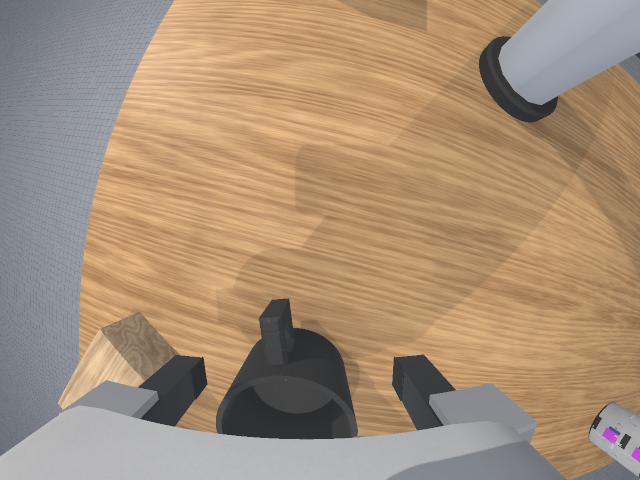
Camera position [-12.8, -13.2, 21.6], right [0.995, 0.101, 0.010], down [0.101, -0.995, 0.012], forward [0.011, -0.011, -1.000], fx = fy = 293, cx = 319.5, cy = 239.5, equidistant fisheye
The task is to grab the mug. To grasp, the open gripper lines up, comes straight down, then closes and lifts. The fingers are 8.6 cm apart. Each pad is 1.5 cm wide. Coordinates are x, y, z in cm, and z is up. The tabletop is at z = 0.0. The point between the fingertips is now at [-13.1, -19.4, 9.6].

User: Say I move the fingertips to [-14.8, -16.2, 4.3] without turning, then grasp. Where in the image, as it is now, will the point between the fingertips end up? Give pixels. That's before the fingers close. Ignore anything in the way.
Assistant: [278, 283]

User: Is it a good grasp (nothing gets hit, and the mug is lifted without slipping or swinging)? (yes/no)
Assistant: no
